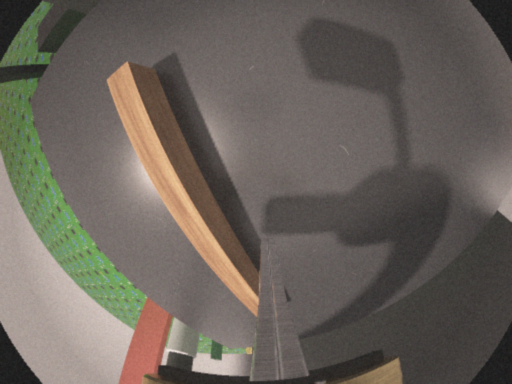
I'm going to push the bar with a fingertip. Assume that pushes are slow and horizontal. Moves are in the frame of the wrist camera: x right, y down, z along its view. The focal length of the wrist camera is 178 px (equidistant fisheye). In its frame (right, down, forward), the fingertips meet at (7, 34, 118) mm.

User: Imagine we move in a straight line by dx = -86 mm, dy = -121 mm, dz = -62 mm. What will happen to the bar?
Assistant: It slides along with almost no turn.
